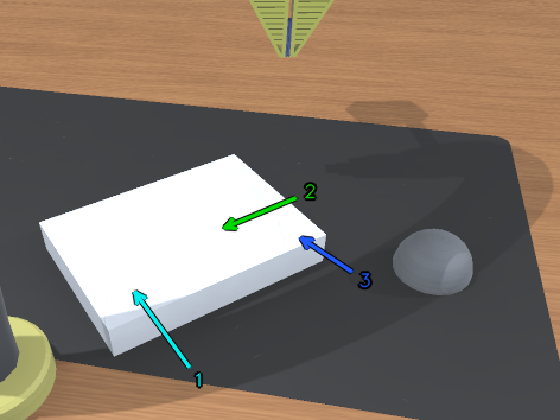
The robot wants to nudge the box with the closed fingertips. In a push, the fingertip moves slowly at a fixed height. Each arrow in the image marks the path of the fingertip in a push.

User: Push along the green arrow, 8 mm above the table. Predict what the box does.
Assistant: It slides along with almost no turn.
